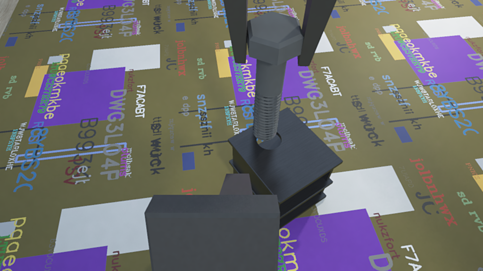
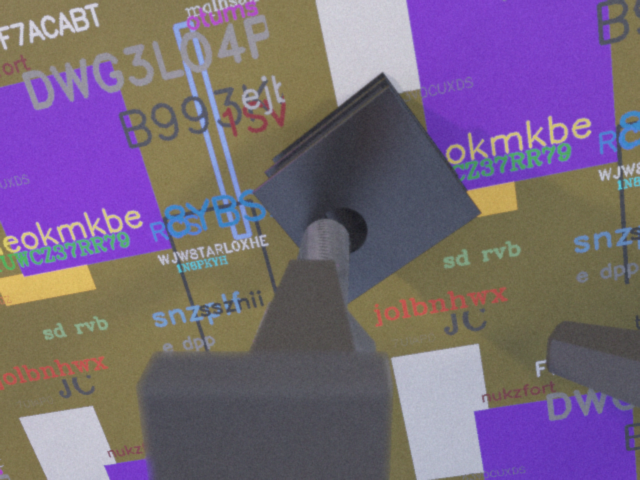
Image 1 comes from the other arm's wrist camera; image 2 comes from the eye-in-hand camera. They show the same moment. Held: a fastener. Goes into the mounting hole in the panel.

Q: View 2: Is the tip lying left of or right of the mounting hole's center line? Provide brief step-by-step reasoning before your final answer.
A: Tip at x=326, y=240, mounting hole at x=342, y=231
Gap along the axis ≈ 1.3 mm
Pushed straight in, it lands at x=326, y=239
Its miss has a component of 15.1 px left
Scale that way ≈ 2.44 px/mm
Offset = 15.1 / 2.44 = 6.2 mm
Answer: Left
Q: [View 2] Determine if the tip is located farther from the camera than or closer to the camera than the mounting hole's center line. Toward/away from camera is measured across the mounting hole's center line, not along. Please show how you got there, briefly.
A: View 2: tip at x=326, y=240, mounting hole at x=342, y=231
View 1: tip at x=264, y=131, mounting hole at x=269, y=139
Let g be the gap along the axis, d the offset away from view 2's camera, and s the offset to the right in view 2
s ≈ -6.2 mm
In view 2 it looks 4.5 mm out along the axis: 0.34 g + 0.94 d + 0.04 s = 4.5
In view 1 it looks 5.8 mm out along the axis: 0.6 g + 0.02 d - 0.8 s = 5.8
Solving: g = 1.2 mm, d = 4.6 mm
Answer: Farther
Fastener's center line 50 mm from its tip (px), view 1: x=268, y=88
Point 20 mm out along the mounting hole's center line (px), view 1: x=270, y=123
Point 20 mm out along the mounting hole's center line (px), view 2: x=341, y=248
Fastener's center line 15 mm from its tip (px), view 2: x=324, y=254
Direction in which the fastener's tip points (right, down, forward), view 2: [0.06, -0.35, 0.94]
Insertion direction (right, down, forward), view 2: [0.06, -0.35, 0.94]
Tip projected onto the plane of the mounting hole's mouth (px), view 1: x=264, y=132
